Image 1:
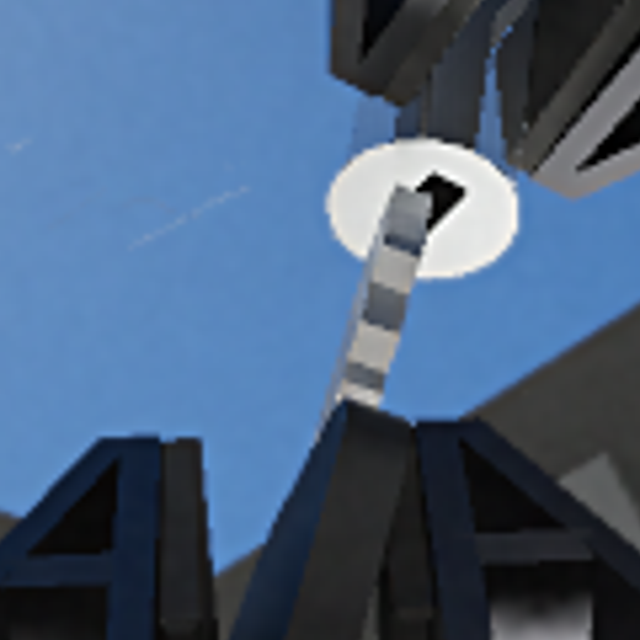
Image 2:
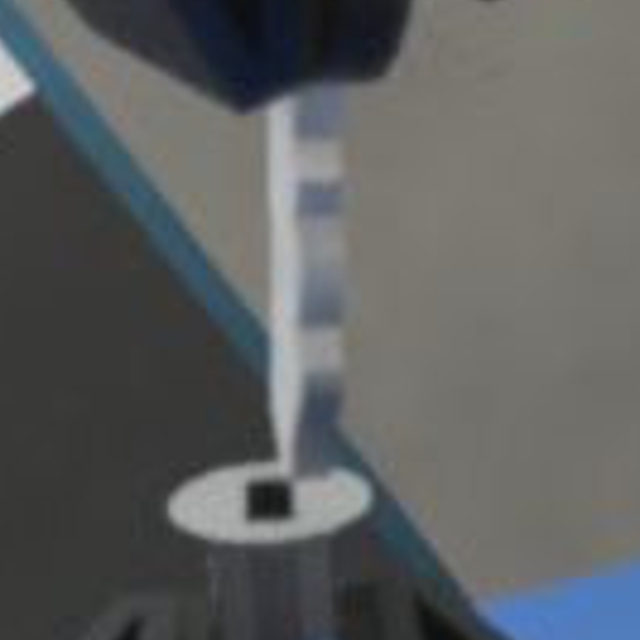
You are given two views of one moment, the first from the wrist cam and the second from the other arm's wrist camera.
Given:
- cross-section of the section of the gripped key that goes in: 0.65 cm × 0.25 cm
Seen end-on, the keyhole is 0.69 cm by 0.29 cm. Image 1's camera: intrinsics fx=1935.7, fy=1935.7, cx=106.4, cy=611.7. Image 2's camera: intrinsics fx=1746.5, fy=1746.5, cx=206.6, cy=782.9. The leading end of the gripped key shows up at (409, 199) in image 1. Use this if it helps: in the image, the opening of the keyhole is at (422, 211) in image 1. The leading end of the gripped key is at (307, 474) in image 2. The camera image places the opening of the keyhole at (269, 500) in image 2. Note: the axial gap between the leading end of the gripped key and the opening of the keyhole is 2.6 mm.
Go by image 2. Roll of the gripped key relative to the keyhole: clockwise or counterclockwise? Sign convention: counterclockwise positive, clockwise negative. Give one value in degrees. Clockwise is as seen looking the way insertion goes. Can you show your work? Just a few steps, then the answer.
Across its tip, its midline runs from (286, 476) to (328, 472)
Matched to the keyhole, that would run from (286, 474) to (329, 473)
So it's rolled about 13° counterclockwise
Answer: 13
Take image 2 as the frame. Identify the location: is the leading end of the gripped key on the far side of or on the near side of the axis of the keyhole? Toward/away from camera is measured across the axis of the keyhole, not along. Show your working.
Image 2: tip at (307, 474), keyhole at (269, 500)
Image 1: tip at (409, 199), keyhole at (422, 211)
Let g be the gap along the axis, d the offset away from image 2's camera, and s the offset to the right in image 2
s ≈ 2.4 mm
In image 2 it looks 1.4 mm out along the axis: 0.93 g + 0.38 d = 1.4
In image 1 it looks -0.9 mm across the axis (right is positive): -0.45 d - 0.89 s = -0.9
Solving: g = 2.6 mm, d = -2.7 mm
Answer: Near side
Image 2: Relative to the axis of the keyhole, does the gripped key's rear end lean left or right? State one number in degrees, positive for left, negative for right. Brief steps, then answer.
Tip at (307, 474)
10 mm back along its center line: (307, 302)
If it were straight, that would be at (298, 306)
The difference has a component of 9.2 px right
At about 17.79 px/mm, that's 9.2 / 17.79 = 0.5 mm
Its rear end leans asin(0.5 / 10) = 3° that way, so its tip points left
Answer: -3
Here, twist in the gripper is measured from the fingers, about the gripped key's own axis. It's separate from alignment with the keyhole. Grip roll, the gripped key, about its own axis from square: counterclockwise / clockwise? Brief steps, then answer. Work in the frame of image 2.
Across its tip, its midline runs from (286, 476) to (328, 472)
Square in the fingers, that would run from (289, 477) to (325, 470)
So it's rolled about 17° clockwise
Answer: Clockwise
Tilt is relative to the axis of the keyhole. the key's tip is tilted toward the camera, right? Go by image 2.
yes
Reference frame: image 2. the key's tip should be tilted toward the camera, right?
no
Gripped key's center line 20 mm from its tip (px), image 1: (339, 450)
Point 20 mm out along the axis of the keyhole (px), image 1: (384, 448)
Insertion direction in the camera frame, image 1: [0.20, -0.83, 0.53]
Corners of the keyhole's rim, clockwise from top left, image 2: (244, 481), (291, 478), (295, 520), (246, 524)
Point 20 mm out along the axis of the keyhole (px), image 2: (247, 162)
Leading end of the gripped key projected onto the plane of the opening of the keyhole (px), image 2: (309, 515)
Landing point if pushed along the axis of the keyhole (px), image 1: (414, 170)
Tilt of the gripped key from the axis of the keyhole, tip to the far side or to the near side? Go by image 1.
Near side
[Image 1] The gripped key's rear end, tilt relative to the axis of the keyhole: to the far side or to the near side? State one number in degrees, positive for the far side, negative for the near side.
3
